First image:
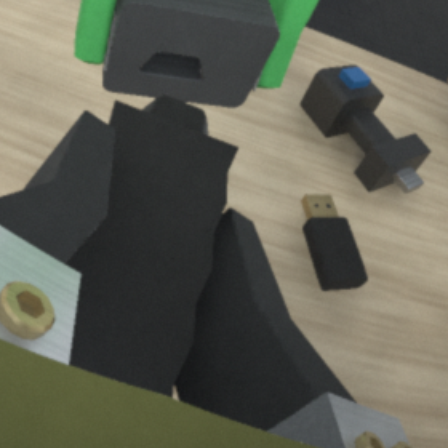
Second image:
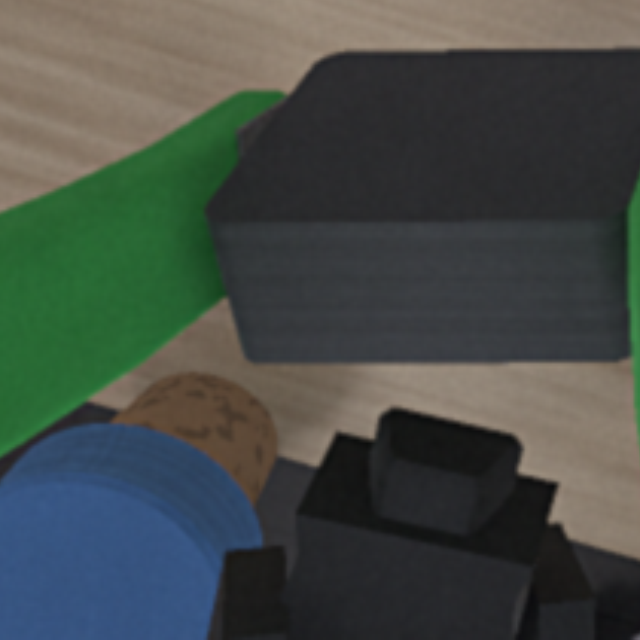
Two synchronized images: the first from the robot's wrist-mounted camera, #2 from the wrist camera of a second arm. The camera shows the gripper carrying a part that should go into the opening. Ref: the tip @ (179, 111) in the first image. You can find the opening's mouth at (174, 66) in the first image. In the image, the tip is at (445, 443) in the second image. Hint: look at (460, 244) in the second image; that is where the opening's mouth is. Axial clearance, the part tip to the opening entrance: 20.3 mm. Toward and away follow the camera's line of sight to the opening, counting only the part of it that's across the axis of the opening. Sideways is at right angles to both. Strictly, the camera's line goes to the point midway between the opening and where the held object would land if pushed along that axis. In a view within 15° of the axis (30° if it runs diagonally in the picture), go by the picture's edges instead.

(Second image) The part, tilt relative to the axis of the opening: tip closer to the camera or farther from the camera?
Closer
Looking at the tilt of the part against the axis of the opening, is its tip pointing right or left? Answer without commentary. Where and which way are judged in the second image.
Right
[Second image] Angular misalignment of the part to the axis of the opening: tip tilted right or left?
Right
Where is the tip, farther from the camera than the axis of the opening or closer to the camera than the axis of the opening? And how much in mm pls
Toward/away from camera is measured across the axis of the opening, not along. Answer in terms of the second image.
5 mm closer
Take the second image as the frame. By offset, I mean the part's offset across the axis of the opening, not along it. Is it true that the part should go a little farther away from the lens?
Yes
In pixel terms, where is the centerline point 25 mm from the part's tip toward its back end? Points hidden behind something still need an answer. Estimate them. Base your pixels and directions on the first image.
(145, 211)
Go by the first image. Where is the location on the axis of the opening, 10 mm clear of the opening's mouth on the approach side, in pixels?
(177, 97)
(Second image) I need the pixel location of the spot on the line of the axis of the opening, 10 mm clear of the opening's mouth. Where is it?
(474, 321)
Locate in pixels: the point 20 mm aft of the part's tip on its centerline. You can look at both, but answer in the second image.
(415, 572)
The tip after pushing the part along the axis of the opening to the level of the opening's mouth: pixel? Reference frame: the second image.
(414, 289)
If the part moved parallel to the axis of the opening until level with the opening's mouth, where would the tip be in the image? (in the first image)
(172, 44)
